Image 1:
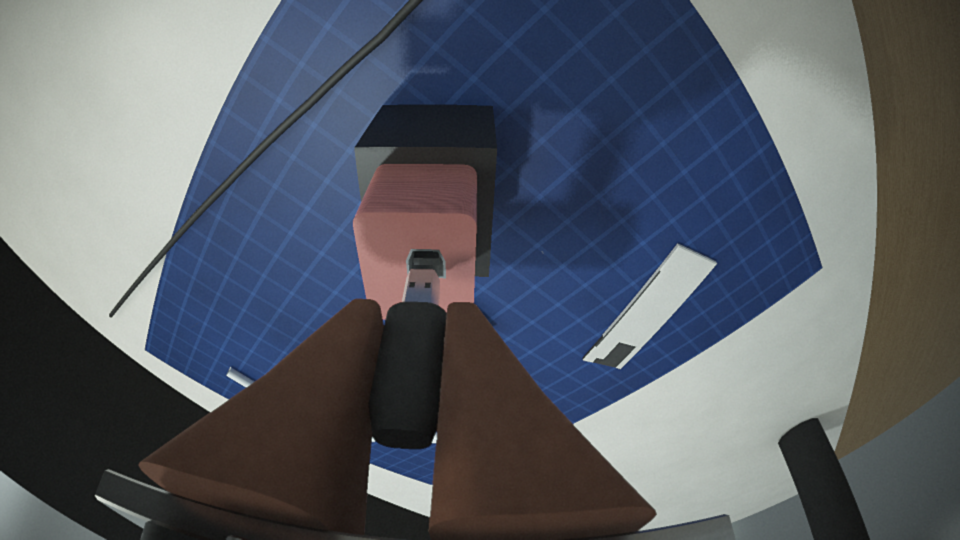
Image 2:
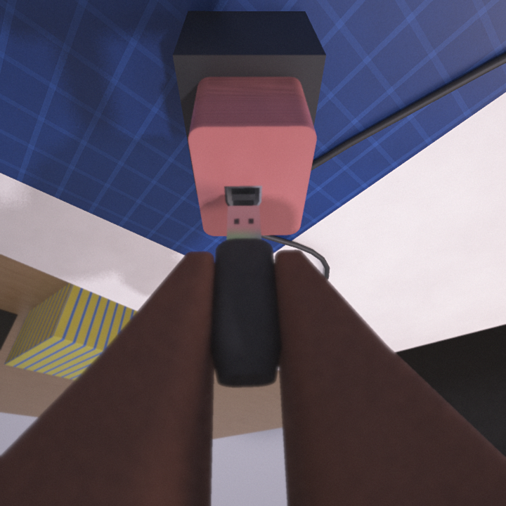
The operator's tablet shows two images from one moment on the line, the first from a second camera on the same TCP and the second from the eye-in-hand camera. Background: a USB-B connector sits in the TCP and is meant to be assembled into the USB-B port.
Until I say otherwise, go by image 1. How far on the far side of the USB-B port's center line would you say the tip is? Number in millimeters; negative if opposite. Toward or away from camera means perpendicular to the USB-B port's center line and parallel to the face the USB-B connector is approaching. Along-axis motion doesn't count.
0.0

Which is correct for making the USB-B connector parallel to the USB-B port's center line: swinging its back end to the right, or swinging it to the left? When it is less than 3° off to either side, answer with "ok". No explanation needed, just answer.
ok
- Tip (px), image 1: [423, 280]
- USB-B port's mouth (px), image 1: [425, 263]
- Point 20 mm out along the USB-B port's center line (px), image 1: [417, 322]
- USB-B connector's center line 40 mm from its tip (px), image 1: [403, 431]
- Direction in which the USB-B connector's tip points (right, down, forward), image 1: [0.00, -0.64, 0.77]
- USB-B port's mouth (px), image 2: [243, 199]
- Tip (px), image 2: [243, 215]
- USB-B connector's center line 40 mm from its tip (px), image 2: [246, 371]
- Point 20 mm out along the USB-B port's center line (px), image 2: [244, 256]
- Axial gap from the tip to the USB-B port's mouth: 6.4 mm
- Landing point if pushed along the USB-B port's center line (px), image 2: [243, 199]
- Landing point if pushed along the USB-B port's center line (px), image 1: [425, 263]
